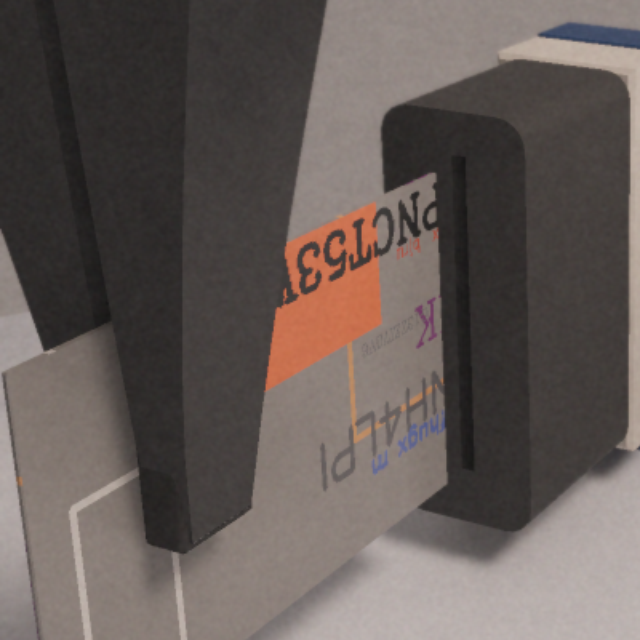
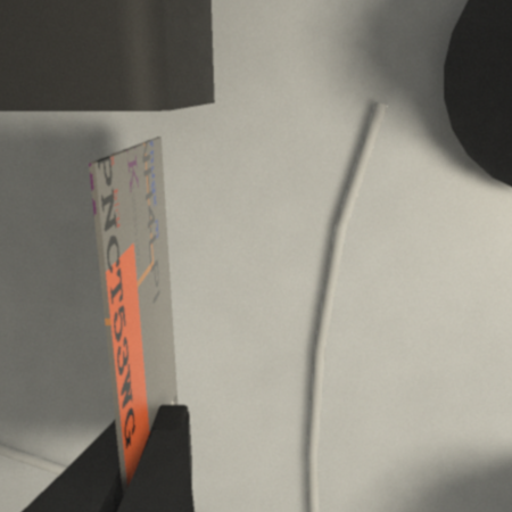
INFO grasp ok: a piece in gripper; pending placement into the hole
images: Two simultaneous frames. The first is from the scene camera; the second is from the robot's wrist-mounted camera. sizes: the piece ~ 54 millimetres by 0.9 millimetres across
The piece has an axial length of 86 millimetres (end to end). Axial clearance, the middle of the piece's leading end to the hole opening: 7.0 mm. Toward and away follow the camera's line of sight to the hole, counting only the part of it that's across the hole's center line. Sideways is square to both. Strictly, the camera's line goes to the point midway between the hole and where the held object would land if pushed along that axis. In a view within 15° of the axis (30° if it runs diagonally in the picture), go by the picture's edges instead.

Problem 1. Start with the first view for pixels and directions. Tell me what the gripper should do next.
It's lined up and straight, so guide it straight in.
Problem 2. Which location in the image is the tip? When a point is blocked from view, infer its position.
(440, 333)
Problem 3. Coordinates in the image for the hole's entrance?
(463, 318)
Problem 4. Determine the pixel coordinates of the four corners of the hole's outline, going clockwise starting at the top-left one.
(451, 154), (465, 157), (474, 471), (461, 468)
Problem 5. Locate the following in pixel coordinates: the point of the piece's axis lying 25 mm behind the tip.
(347, 390)
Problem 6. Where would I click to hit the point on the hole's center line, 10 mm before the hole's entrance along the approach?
(429, 339)
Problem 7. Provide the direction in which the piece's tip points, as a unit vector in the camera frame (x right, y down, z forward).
[0.40, -0.30, 0.86]
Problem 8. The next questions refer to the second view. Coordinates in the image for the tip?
(133, 146)
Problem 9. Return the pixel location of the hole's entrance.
(129, 105)
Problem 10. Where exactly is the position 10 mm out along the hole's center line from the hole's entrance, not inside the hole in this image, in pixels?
(134, 162)
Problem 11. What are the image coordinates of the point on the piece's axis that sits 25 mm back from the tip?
(143, 276)
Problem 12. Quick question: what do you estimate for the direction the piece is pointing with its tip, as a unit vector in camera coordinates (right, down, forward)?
[0.00, -0.94, -0.35]
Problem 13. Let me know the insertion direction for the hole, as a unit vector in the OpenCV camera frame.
[0.00, -0.94, -0.35]
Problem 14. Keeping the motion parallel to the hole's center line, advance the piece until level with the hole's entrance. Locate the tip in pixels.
(129, 105)
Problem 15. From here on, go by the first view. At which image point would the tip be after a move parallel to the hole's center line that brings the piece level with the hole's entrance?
(463, 318)
